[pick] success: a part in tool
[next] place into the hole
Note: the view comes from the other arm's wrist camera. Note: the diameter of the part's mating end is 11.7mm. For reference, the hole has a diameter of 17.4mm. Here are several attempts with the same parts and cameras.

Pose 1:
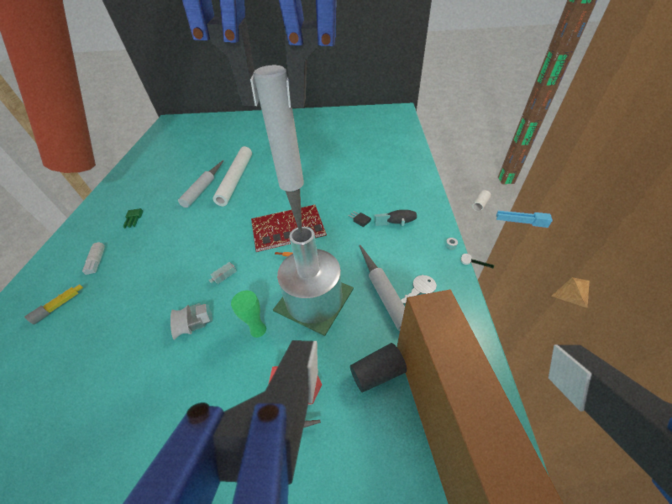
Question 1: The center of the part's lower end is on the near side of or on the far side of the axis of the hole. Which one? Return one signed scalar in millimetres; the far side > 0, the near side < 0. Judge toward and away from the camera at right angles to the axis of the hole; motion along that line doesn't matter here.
-6.9

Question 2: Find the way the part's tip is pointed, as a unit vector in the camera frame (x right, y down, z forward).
[0.06, 0.67, 0.74]

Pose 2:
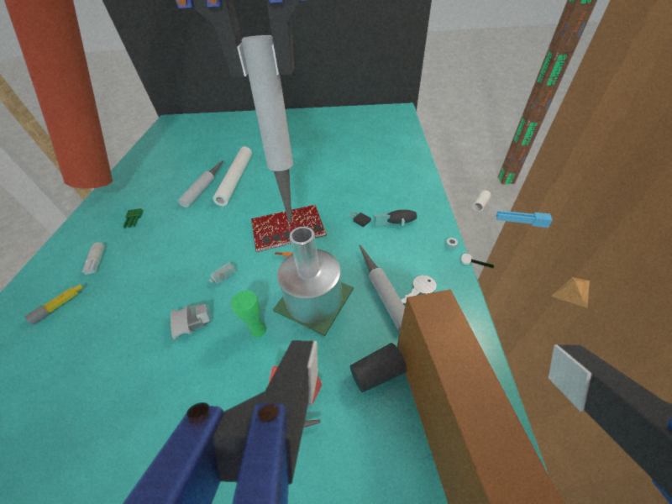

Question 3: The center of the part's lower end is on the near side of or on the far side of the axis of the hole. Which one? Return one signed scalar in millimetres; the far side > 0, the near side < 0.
-8.4

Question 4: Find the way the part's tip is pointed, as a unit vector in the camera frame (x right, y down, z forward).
[0.05, 0.77, 0.64]

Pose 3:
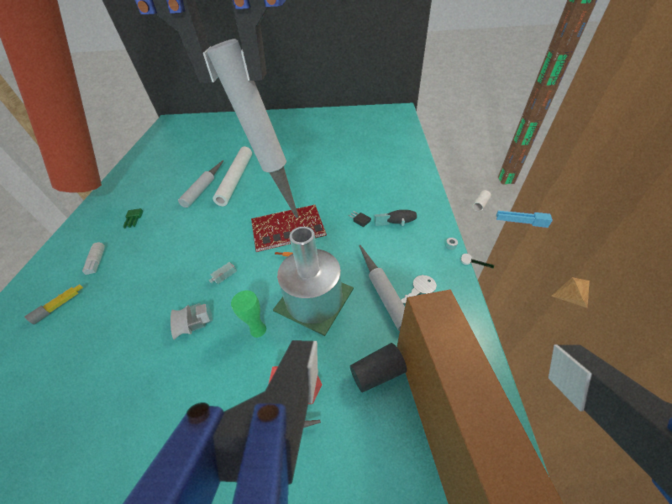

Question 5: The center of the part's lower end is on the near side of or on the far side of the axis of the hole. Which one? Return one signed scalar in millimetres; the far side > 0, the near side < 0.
-4.2

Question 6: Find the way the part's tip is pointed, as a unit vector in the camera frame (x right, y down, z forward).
[0.25, 0.69, 0.68]

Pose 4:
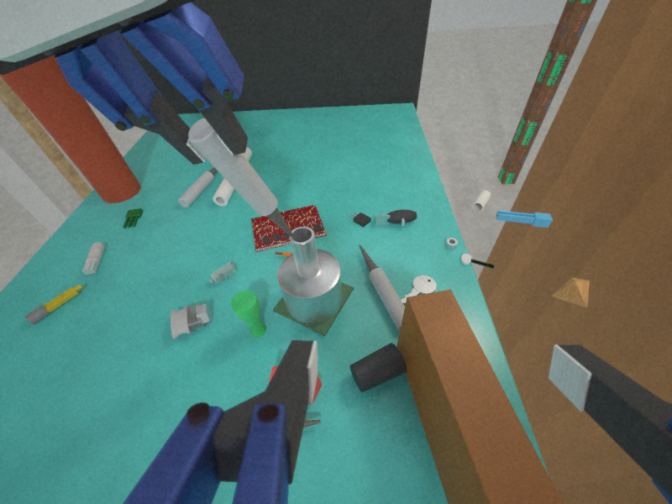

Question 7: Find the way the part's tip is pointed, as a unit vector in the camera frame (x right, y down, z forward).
[0.28, 0.43, 0.86]

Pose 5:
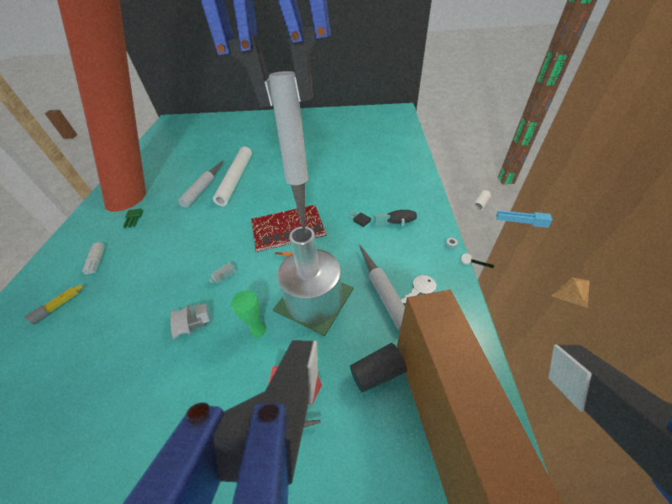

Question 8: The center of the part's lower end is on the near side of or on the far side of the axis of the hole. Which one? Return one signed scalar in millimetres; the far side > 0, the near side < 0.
5.5

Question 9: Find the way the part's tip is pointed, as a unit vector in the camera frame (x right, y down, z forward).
[0.05, 0.79, 0.61]
